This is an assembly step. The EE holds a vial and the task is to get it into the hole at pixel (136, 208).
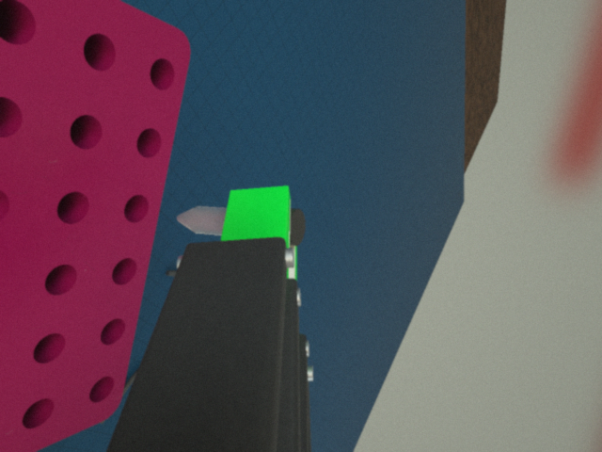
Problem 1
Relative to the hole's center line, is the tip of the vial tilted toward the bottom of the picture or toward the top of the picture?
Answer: down
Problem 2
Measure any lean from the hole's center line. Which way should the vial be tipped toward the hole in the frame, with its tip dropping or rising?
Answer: rising
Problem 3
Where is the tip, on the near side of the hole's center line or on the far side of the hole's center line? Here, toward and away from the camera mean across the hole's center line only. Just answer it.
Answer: far side
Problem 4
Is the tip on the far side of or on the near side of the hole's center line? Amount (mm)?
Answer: far side, 10.9 mm
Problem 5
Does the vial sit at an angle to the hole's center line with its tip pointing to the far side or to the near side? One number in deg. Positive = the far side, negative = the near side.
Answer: -1
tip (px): (179, 218)
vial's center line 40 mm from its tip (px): (274, 225)
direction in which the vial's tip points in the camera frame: [-0.90, -0.06, 0.43]
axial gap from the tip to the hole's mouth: 10.2 mm
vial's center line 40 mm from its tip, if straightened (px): (264, 252)
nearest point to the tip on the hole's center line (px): (155, 216)
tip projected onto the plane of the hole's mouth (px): (160, 210)
